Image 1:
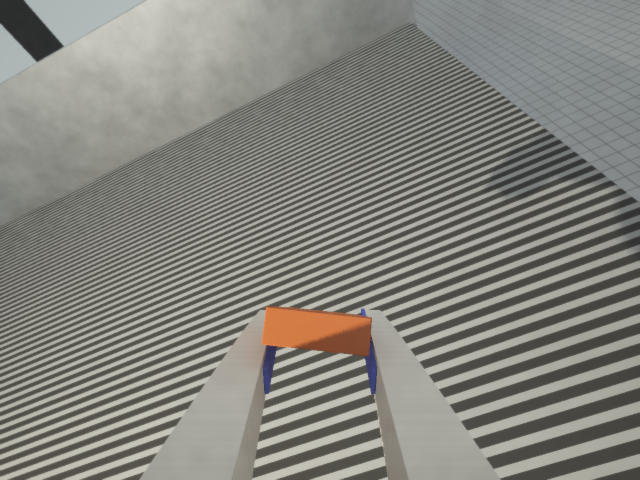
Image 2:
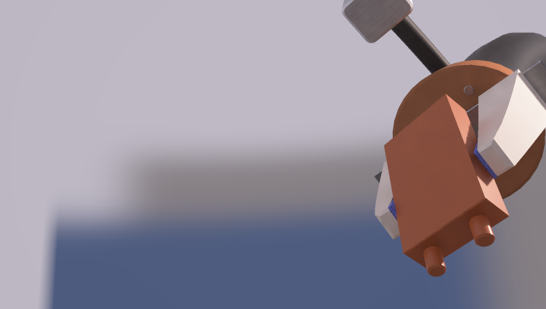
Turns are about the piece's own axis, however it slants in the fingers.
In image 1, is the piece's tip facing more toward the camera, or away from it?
away
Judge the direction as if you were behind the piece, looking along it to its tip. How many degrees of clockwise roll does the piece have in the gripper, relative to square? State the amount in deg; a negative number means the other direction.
6.1
